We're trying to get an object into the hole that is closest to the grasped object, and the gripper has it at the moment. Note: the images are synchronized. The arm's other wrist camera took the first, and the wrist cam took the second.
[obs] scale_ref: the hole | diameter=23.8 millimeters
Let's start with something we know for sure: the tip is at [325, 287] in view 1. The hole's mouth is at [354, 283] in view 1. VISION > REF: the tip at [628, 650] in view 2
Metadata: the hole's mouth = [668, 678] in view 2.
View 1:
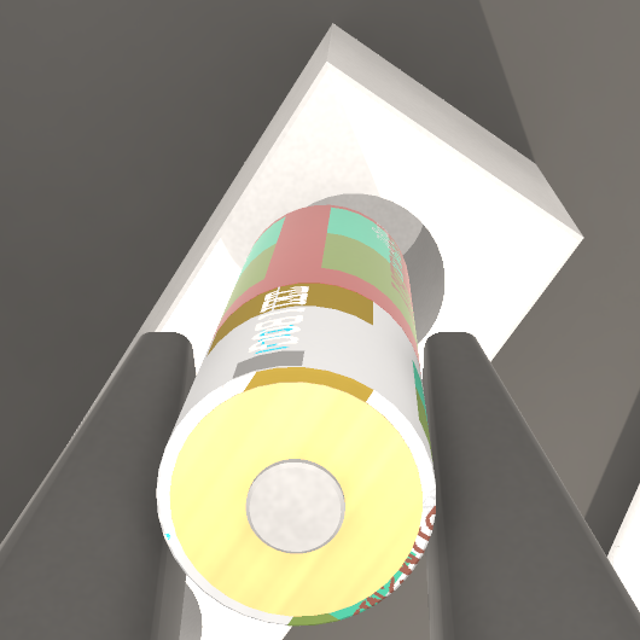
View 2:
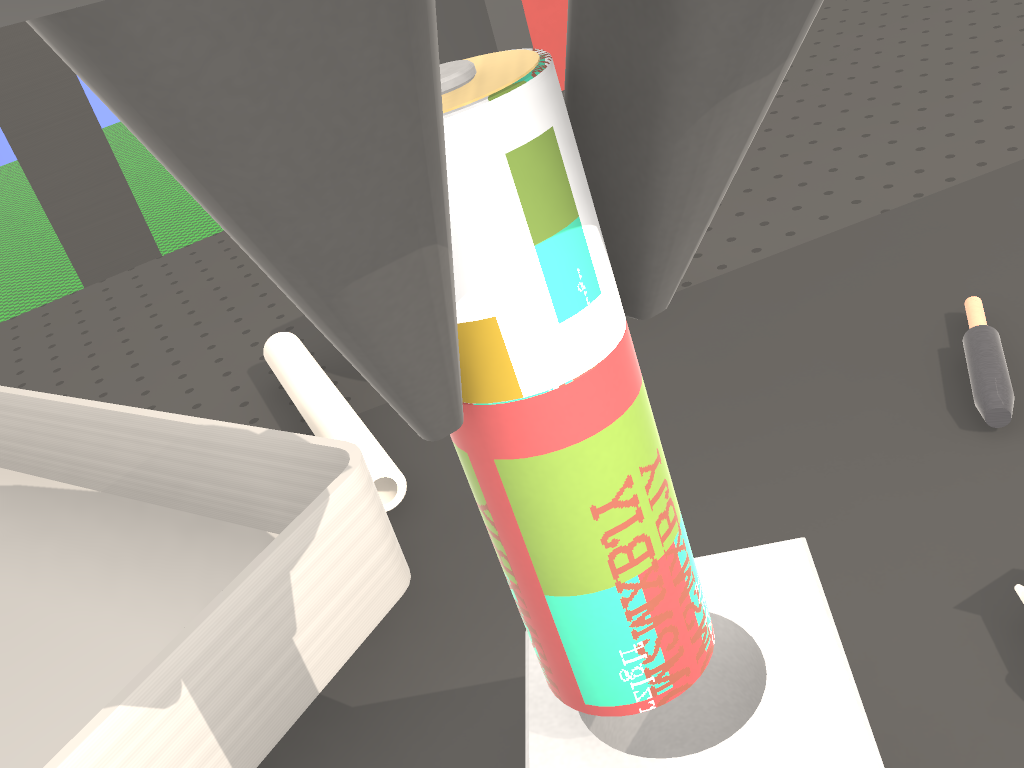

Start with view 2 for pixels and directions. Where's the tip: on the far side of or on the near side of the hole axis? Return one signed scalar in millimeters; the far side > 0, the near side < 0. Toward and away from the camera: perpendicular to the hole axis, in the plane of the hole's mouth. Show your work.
View 2: tip at [628, 650], hole at [668, 678]
View 1: tip at [325, 287], hole at [354, 283]
Let g be the gap along the axis, d the offset away from view 2's camera, and s the offset to the right in view 2
s ≈ -3.8 mm
In view 2 it looks 4.1 mm out along the axis: 0.68 g + 0.73 d + 0.01 s = 4.1
In view 1 it looks 0.5 mm out along the axis: 0.28 g - 0.85 d + 0.44 s = 0.5
Solving: g = 6.5 mm, d = -0.4 mm
=> -0.4
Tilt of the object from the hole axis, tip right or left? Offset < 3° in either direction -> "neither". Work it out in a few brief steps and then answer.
Tip at [628, 650]
50 mm back along its center line: [504, 283]
If it were straight, that would be at [524, 287]
The difference has a component of 18.4 px left
At about 10.23 px/mm, that's 18.4 / 10.23 = 1.8 mm
Its tail end leans asin(1.8 / 50) = 2° that way, so its tip points right
=> neither
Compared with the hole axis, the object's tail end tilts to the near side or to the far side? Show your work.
Tip at [628, 650]
50 mm back along its center line: [504, 283]
If it were straight, that would be at [524, 287]
The difference has a component of 10.0 px to the far side
At about 4.34 px/mm, that's 10.0 / 4.34 = 2.3 mm
Its tail end leans asin(2.3 / 50) = 3° that way, so its tip points to the near side
=> Far side
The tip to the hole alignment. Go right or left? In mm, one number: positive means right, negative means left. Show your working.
Tip at [628, 650], hole at [668, 678]
Gap along the axis ≈ 6.6 mm
Pushed straight in, it lands at [639, 688]
Its miss has a component of 31.1 px left
Scale that way ≈ 8.12 px/mm
Offset = 31.1 / 8.12 = 3.8 mm
=> 3.8
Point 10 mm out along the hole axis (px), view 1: [354, 306]
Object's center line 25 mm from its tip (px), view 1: [318, 341]
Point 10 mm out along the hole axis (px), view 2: [653, 619]
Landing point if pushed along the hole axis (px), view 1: [326, 273]
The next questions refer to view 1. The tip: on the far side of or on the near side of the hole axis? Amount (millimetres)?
1.2 mm to the near side
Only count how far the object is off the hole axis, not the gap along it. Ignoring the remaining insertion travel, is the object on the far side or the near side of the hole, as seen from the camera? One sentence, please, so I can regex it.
It is on the near side.
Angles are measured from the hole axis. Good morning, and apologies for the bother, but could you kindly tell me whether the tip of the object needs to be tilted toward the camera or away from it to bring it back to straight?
Toward
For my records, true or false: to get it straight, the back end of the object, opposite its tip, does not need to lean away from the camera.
False
